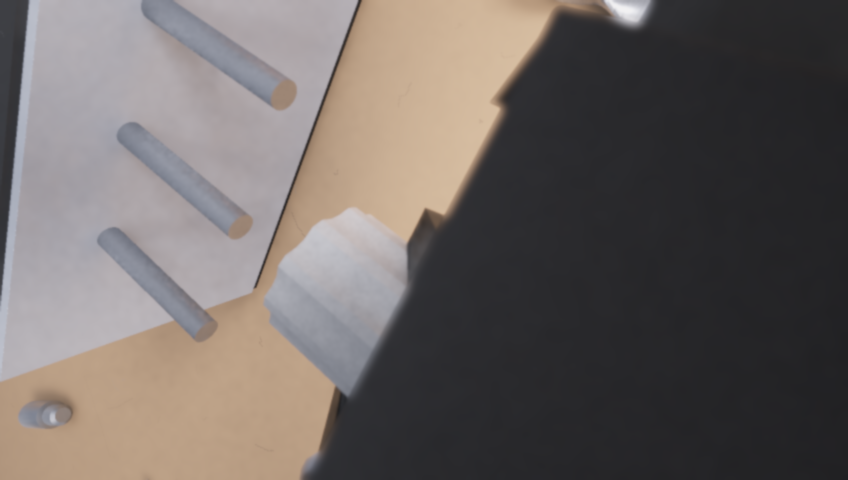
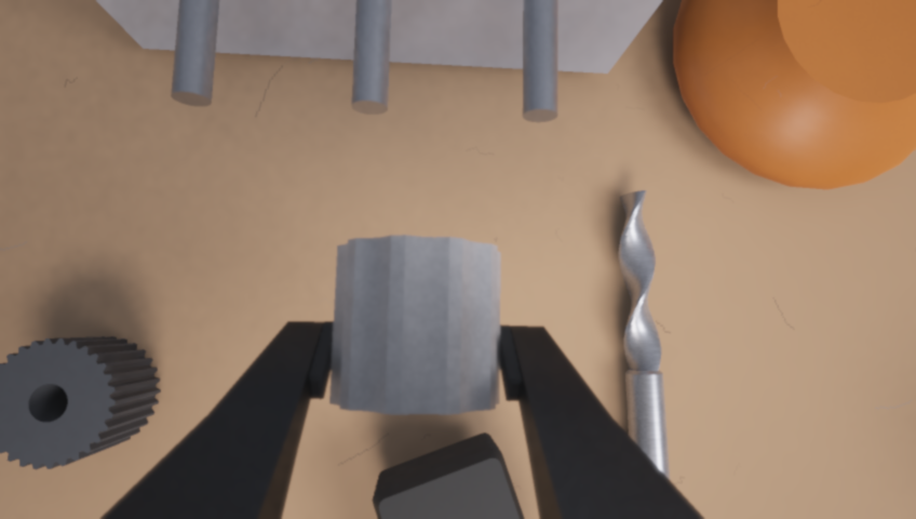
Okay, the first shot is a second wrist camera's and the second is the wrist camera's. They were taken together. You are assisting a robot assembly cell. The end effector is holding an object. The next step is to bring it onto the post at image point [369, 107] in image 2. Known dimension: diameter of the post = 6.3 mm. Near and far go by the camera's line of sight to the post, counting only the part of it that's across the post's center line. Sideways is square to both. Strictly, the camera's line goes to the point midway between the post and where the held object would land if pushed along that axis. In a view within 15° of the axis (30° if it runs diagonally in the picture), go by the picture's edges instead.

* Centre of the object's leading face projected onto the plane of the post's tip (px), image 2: (424, 96)
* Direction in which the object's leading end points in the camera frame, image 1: [-0.76, -0.56, 0.33]
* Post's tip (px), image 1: (240, 227)
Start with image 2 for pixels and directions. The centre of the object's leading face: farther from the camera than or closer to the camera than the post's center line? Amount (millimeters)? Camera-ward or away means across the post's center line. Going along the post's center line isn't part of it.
Closer, 6.4 mm
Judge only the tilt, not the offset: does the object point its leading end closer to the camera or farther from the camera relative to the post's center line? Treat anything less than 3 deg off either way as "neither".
neither
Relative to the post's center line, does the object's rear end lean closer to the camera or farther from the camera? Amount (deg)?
Closer, 1 deg
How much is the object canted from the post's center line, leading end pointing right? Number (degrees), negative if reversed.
0
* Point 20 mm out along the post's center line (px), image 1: (305, 282)
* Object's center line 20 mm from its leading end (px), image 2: (416, 376)
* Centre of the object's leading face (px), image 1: (322, 268)
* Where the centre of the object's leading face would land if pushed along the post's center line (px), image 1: (230, 192)
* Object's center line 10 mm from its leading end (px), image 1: (362, 302)
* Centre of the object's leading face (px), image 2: (420, 250)
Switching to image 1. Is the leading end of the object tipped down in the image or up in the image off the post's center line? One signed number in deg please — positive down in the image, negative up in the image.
-1
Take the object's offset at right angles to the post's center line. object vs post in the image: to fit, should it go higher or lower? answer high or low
low
